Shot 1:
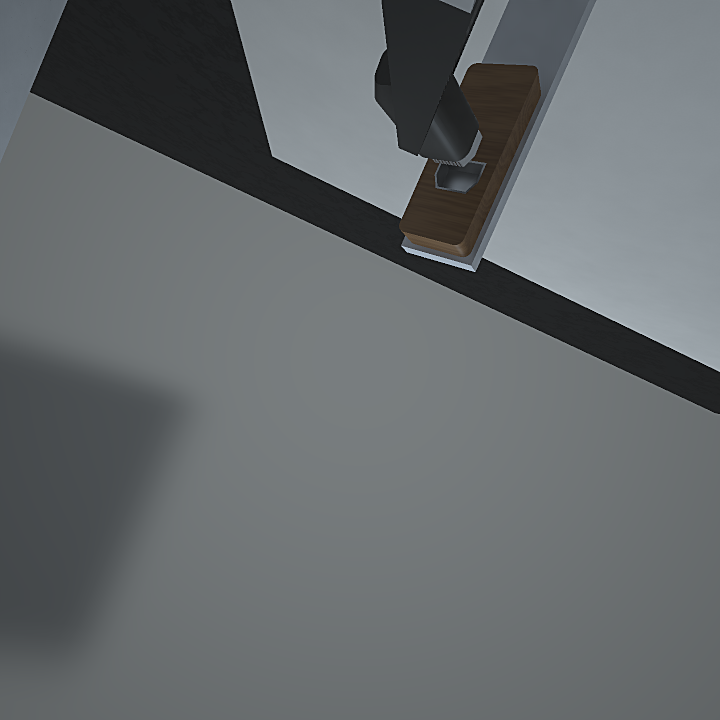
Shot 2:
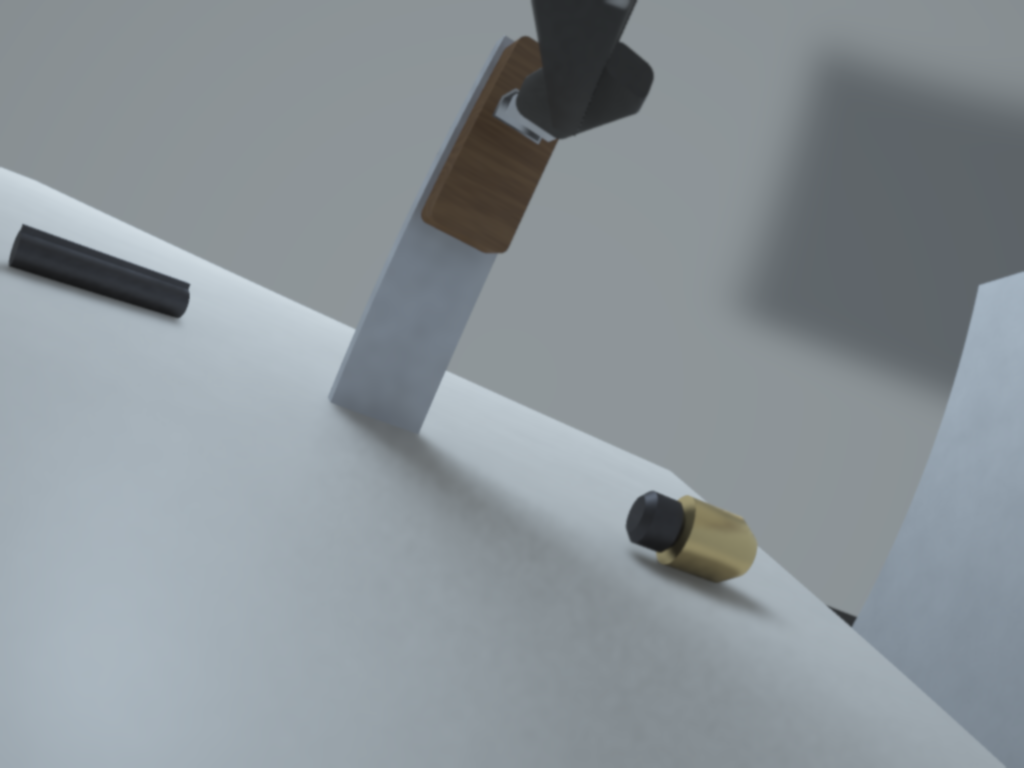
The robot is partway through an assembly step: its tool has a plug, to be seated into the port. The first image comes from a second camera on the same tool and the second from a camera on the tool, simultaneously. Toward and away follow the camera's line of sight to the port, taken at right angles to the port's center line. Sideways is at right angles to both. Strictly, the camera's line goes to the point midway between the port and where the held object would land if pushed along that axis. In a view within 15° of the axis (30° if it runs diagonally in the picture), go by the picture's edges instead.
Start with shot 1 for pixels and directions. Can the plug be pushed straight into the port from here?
Not yet. Swing the plug's rear end 5° right and 2° farther from the camera, pivoting on its leading end. Shift the plug 3.4 mm left and 1.6 mm closer to the camera. Then guide it straight in.
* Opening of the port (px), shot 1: [457, 175]
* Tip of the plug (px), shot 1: [455, 149]
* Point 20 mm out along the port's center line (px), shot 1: [442, 145]
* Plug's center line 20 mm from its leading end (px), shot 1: [435, 120]
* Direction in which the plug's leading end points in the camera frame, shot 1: [0.52, 0.11, 0.85]
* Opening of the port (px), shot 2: [523, 114]
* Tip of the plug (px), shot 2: [533, 113]
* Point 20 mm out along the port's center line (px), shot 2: [552, 101]
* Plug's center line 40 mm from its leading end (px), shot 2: [611, 77]
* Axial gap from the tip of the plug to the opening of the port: 12.1 mm
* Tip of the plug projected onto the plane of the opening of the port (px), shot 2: [516, 120]
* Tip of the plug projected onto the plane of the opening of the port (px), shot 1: [463, 167]
